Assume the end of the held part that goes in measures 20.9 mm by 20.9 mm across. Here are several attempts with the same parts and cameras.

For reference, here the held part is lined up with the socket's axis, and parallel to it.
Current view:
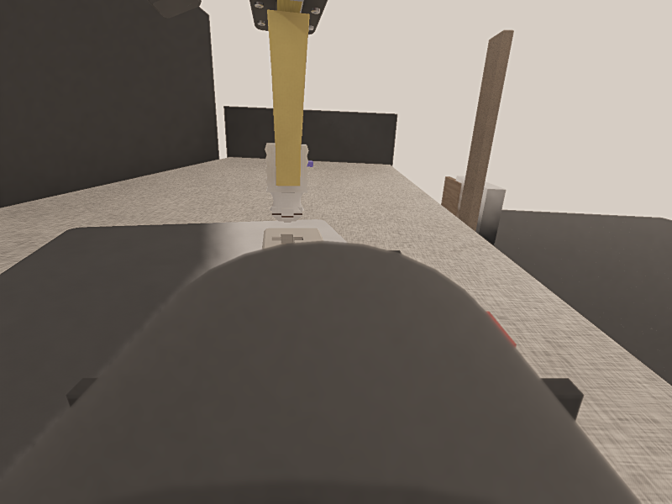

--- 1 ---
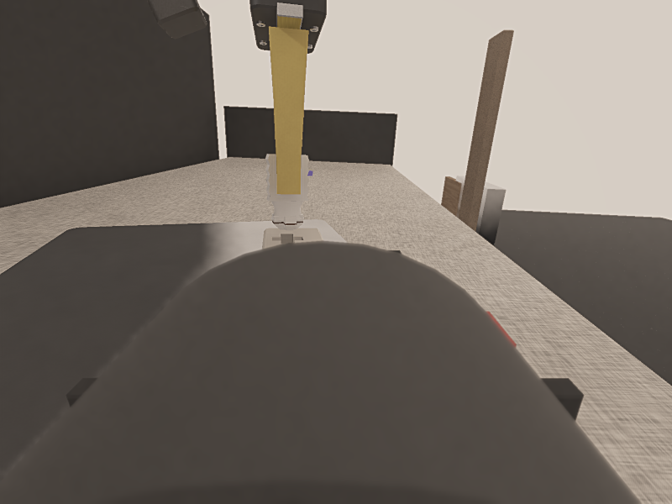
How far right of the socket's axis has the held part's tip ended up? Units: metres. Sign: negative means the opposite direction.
0.0004
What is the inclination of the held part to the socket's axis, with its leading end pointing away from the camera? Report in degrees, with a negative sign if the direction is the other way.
-4
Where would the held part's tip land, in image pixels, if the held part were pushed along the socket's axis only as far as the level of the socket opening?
(287, 237)

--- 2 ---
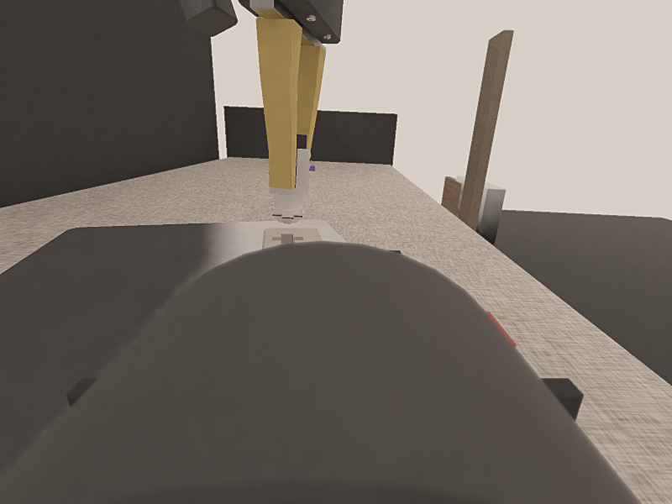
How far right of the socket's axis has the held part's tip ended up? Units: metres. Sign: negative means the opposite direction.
0.0001
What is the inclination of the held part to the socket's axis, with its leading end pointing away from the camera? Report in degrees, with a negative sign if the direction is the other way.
-1
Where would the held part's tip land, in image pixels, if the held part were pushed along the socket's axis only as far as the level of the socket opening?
(287, 235)

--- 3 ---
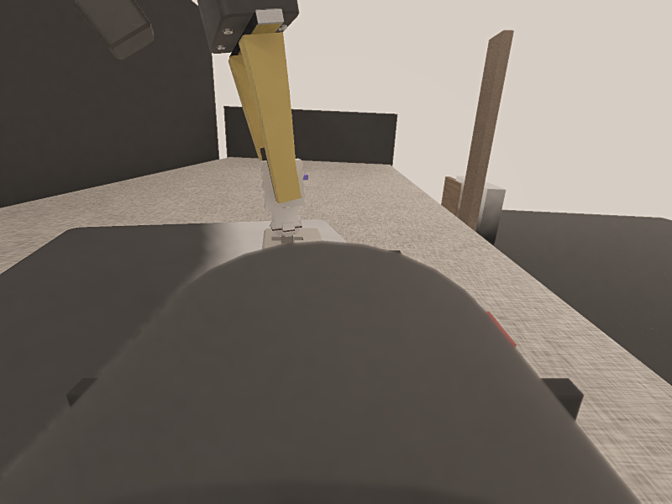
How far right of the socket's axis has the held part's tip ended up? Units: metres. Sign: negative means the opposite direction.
0.0000
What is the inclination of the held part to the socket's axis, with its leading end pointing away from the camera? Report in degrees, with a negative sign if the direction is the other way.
0
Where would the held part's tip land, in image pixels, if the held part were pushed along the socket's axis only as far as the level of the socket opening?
(287, 238)

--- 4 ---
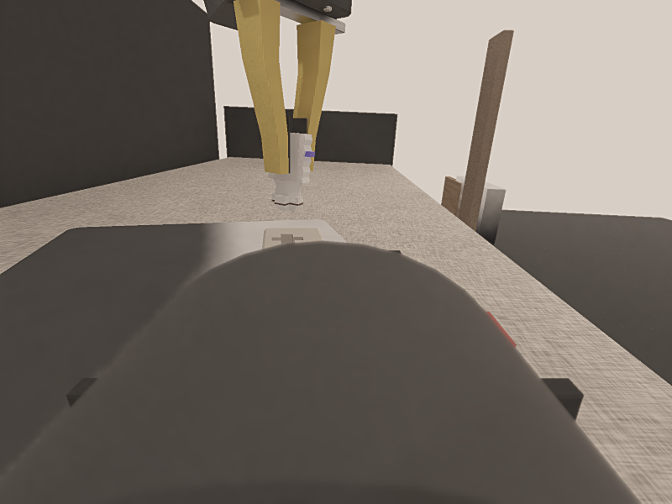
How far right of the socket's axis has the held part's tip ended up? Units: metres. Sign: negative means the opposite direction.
0.0000
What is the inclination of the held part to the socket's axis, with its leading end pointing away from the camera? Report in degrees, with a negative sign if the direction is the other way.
0
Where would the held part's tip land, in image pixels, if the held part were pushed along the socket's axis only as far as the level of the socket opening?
(287, 237)

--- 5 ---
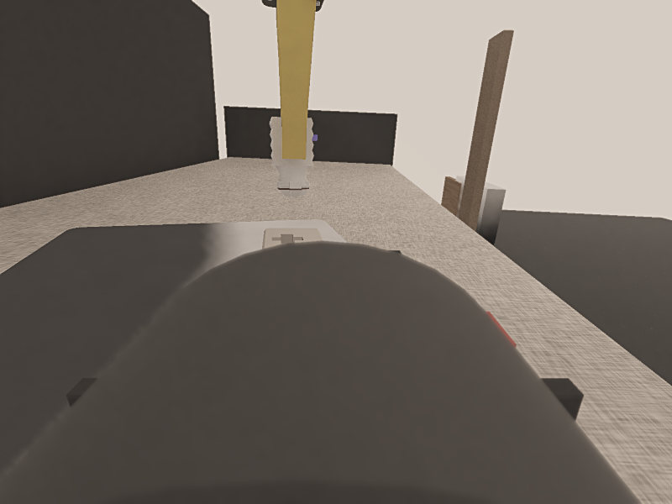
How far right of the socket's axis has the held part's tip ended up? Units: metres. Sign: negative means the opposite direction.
0.0046
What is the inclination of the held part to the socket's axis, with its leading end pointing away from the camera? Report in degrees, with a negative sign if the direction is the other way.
-5
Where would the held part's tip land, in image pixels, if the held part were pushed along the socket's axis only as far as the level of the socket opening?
(293, 236)

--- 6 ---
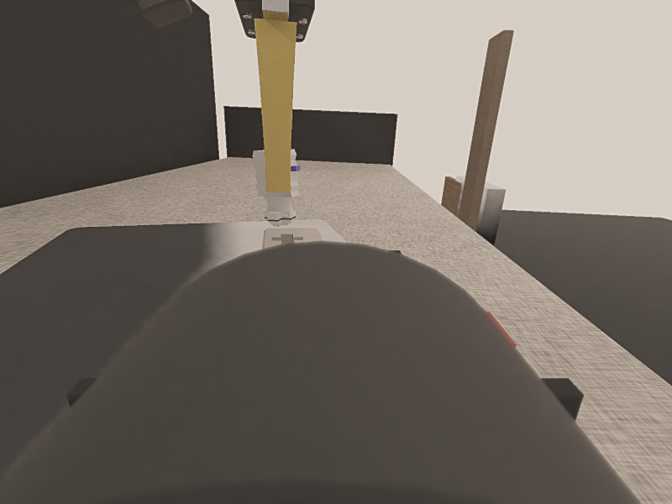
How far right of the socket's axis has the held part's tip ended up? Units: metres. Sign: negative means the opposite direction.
-0.0044
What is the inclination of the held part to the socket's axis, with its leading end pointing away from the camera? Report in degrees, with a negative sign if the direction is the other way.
-2
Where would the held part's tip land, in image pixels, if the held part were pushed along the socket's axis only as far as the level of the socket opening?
(281, 236)

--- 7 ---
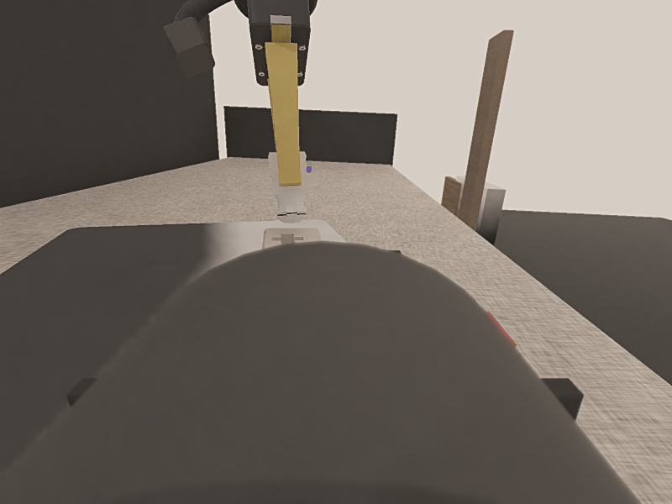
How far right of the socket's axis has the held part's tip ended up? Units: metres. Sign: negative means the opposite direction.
0.0035
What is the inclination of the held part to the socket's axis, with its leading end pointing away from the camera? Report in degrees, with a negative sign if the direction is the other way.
-22
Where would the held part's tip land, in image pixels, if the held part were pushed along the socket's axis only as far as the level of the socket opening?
(292, 233)
